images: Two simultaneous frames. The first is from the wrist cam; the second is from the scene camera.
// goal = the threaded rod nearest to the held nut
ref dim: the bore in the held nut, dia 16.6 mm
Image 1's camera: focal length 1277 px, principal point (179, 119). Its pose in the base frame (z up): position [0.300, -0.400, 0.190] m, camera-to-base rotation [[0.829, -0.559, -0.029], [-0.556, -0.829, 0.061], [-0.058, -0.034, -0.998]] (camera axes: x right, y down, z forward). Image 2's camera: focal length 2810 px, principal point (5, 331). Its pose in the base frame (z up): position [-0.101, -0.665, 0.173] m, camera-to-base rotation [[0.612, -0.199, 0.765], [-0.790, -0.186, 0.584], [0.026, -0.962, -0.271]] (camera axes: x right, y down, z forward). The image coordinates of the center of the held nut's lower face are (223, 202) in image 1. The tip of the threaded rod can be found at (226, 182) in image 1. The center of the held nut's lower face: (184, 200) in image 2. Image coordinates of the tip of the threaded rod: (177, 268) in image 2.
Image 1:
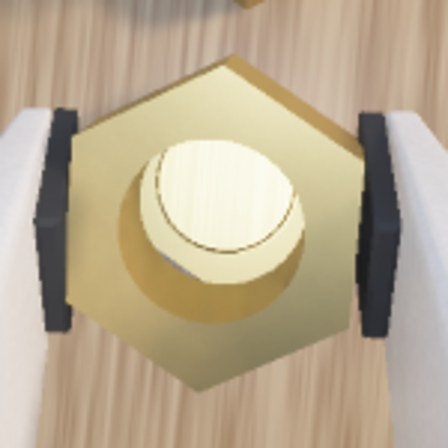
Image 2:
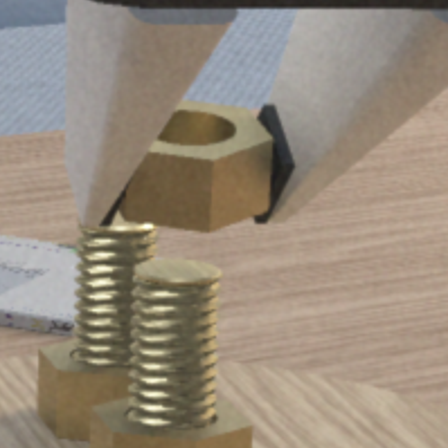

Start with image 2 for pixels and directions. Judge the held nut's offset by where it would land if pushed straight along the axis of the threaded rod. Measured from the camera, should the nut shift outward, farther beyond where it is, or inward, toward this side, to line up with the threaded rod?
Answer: Outward
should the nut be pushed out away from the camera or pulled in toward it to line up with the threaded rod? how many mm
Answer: pushed out away from the camera, 1.6 mm
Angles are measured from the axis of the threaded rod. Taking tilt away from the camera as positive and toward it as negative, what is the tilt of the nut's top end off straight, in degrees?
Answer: -10.1°
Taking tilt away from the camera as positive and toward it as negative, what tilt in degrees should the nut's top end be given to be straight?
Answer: +10.1°
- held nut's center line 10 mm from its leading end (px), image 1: (214, 223)
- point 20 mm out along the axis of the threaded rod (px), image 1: (221, 185)
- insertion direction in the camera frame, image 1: [0.06, 0.03, 1.00]
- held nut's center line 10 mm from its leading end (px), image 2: (187, 147)
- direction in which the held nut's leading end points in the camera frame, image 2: [-0.02, 0.90, 0.44]
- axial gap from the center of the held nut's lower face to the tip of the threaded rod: 12.7 mm
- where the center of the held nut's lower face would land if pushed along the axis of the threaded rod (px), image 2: (181, 271)
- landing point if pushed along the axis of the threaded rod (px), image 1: (225, 198)
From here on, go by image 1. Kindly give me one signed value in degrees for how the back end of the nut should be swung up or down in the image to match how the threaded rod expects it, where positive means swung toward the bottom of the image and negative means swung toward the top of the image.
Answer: -9.5°
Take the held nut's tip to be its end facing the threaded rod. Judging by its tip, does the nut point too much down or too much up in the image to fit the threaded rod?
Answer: up
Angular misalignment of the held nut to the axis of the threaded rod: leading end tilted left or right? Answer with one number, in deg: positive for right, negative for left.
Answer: 3.3
